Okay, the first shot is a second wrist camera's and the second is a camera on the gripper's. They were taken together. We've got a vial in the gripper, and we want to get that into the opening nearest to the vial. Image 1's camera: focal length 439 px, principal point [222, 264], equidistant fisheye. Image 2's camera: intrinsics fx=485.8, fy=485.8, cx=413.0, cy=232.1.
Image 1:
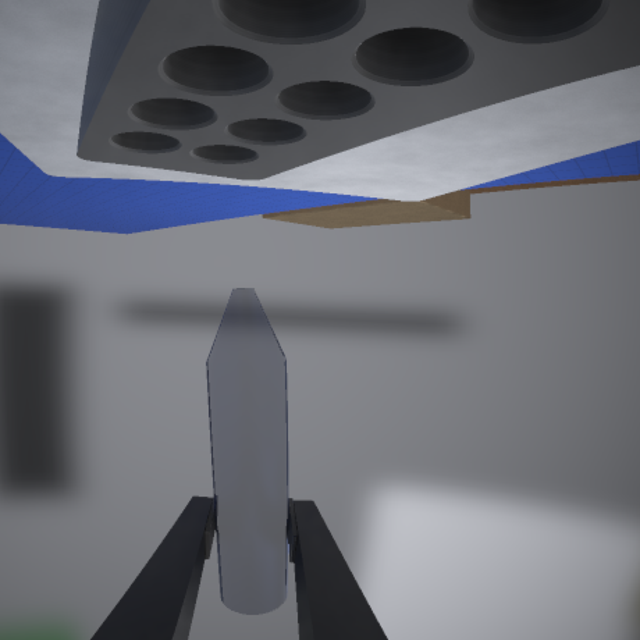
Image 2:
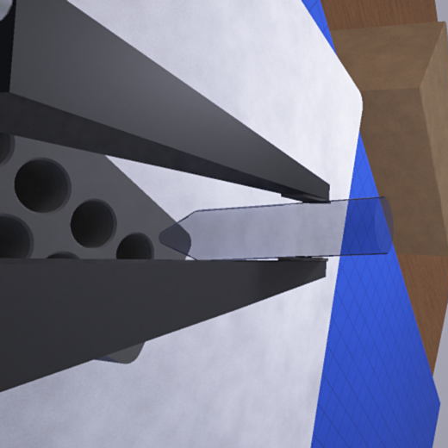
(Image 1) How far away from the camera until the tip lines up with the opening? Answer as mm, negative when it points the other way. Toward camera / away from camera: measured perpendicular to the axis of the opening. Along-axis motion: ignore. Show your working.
Image 1: tip at [243, 288], opening at [265, 133]
Image 2: tip at [163, 237], opening at [94, 224]
Let g be the gap along the axis, d the offset away from image 1's camera, and s the offset to the right in image 1
s ≈ -3.8 mm
In image 1 it looks 31.8 mm out along the axis: 0.95 g + 0.32 d + 0.01 s = 31.8
In image 2 it looks 19.4 mm out along the axis: 0.66 g + 0.75 d + 0.04 s = 19.4
Solving: g = 35.2 mm, d = -4.9 mm
=> 4.9
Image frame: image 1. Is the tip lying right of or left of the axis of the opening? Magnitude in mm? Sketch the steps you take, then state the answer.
Tip at [243, 288], opening at [265, 133]
Gap along the axis ≈ 35.3 mm
Pushed straight in, it lands at [248, 125]
Its miss has a component of 17.0 px left
Scale that way ≈ 4.47 px/mm
Offset = 17.0 / 4.47 = 3.8 mm
=> Left, 3.8 mm
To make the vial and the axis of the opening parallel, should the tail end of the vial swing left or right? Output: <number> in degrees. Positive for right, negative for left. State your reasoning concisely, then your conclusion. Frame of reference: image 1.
Tip at [243, 288]
50 mm back along its center line: [251, 505]
If it were straight, that would be at [232, 504]
The difference has a component of 18.8 px right
At about 4.38 px/mm, that's 18.8 / 4.38 = 4.3 mm
Its tail end leans asin(4.3 / 50) = 5° that way, so its tip points left
=> -5
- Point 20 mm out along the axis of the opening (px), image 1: [263, 218]
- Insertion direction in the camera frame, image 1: [0.04, -1.00, 0.03]
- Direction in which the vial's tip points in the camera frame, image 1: [-0.05, -1.00, 0.03]
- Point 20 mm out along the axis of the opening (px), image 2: [139, 226]
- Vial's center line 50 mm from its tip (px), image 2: [298, 230]
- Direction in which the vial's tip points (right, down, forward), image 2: [-0.96, 0.05, 0.26]
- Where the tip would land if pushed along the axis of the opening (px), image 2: [81, 233]
